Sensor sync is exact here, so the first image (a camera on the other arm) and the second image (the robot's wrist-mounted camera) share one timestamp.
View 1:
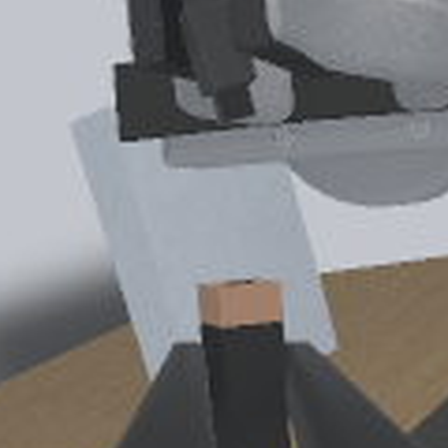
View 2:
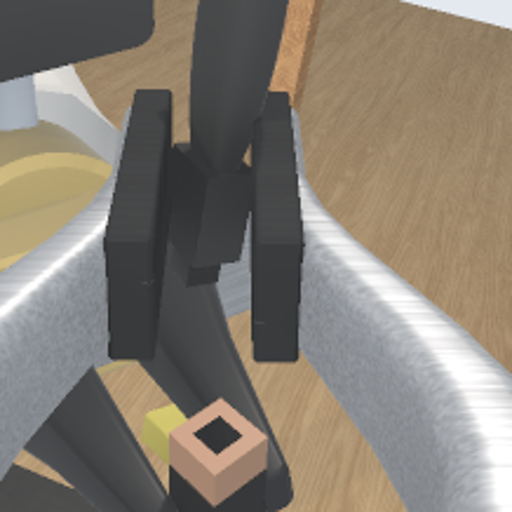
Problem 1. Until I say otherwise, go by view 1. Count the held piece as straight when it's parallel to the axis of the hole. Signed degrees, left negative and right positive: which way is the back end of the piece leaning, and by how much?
-11°
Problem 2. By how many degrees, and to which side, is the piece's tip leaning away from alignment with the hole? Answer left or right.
11 degrees, right
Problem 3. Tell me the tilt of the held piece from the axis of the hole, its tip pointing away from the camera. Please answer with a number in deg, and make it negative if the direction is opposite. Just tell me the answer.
3
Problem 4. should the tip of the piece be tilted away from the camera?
no
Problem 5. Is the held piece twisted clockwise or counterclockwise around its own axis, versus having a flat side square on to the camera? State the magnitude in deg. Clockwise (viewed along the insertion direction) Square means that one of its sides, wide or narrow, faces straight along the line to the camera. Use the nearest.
Hard to tell from this view: probably between 9° clockwise and 42° counterclockwise. I'd look again from closer, or from another side.
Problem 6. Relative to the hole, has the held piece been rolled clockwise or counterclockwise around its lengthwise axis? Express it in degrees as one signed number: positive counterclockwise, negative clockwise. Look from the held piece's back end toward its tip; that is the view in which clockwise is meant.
-14
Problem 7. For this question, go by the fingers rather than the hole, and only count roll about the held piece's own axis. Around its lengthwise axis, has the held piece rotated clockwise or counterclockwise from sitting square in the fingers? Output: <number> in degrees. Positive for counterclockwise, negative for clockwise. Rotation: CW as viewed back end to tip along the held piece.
30
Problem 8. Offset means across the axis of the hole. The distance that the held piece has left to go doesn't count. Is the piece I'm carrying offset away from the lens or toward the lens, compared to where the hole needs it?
It's offset toward the lens.
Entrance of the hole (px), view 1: (238, 283)
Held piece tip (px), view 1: (237, 120)
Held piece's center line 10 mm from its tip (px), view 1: (219, 56)
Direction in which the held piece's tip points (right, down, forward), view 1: [0.27, 0.94, 0.22]
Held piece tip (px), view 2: (193, 276)
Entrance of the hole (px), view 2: (218, 435)
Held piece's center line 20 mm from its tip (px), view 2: (216, 146)
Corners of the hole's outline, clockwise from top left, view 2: (192, 433), (219, 415), (243, 436), (216, 455)
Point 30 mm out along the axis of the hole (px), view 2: (220, 266)
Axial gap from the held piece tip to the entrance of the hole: 25 mm
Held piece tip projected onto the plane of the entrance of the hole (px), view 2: (193, 411)
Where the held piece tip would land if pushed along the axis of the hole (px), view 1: (250, 285)
